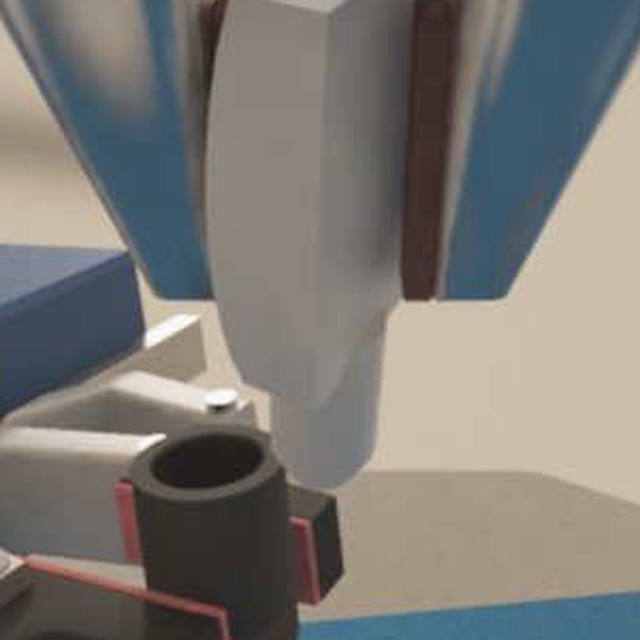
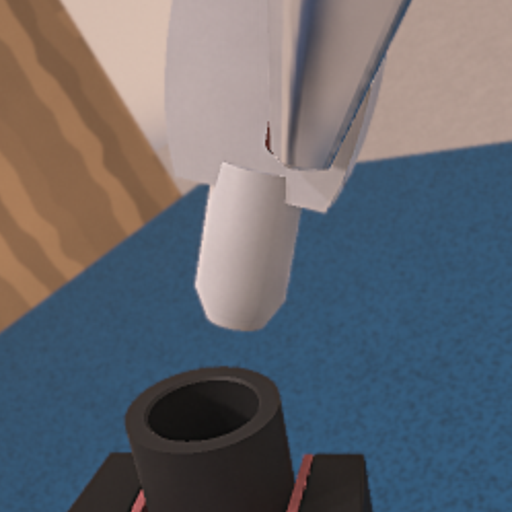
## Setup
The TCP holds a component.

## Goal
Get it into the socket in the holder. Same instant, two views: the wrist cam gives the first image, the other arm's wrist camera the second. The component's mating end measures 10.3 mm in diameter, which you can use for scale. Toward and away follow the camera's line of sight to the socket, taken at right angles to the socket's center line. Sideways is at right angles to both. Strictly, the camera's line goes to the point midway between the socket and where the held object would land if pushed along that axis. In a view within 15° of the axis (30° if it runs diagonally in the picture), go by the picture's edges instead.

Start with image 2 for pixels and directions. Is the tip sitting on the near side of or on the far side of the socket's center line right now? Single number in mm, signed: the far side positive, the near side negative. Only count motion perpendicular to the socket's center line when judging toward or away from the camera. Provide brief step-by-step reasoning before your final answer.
Image 2: tip at (236, 320), socket at (203, 407)
Image 1: tip at (322, 463), socket at (207, 459)
Let g be the gap along the axis, d the offset away from image 2's camera, and s the offset to the right in image 2
s ≈ 5.4 mm
In image 2 it looks 9.3 mm out along the axis: 0.84 g + 0.55 d - 0.01 s = 9.3
In image 1 it looks 11.0 mm across the axis (right is positive): 0.96 d - 0.29 s = 11.0
Solving: g = 2.6 mm, d = 13.1 mm
Answer: 13.1
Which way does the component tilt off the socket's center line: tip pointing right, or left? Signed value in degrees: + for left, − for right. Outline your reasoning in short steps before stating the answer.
Tip at (236, 320)
20 mm back along its center line: (263, 155)
If it were straight, that would be at (205, 160)
The difference has a component of 59.3 px right
At about 9.34 px/mm, that's 59.3 / 9.34 = 6.3 mm
Its rear end leans asin(6.3 / 20) = 18° that way, so its tip points left
Answer: 18
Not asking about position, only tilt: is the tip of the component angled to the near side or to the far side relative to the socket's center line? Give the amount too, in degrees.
Near side, 8°
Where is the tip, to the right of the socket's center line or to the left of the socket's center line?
Right
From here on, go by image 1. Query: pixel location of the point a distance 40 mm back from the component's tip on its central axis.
(336, 88)
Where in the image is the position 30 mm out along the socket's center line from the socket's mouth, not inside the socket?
(176, 181)
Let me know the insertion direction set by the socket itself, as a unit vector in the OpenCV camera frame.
[0.06, 0.95, 0.31]
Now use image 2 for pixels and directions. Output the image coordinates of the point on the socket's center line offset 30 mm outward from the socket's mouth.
(145, 145)
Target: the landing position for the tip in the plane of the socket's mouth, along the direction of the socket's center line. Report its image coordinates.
(239, 338)
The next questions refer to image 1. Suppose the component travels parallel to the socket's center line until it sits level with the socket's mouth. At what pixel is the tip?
(324, 487)
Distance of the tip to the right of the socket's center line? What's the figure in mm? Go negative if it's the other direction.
11.5
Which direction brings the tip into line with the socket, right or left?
Left
